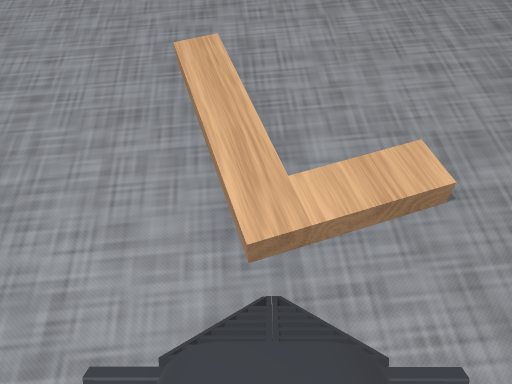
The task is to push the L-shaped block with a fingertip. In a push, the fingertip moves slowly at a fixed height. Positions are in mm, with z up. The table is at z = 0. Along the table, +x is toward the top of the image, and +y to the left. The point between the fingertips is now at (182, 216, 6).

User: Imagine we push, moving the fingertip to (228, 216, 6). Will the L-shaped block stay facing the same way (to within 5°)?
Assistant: Yes.

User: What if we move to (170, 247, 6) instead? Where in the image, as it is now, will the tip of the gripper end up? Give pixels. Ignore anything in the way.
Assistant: (192, 342)
